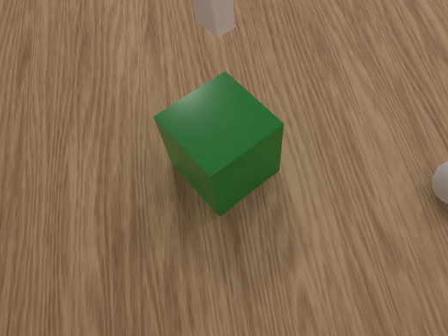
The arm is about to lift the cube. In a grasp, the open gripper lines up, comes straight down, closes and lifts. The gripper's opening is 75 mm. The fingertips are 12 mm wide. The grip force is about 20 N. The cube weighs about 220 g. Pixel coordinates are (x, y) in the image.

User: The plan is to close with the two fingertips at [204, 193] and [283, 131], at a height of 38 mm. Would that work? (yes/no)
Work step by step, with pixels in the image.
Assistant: Way in: clear.
The fingers overlap it by 24 mm from their tips.
Width at the pads: 61 mm
Once gripped, the pads press on it head-on.
Weight: about 220 g
Center of mass: [222, 146], 28 mm horizontally from the middle of where it's gripped
The pads can hold that.
Answer: yes
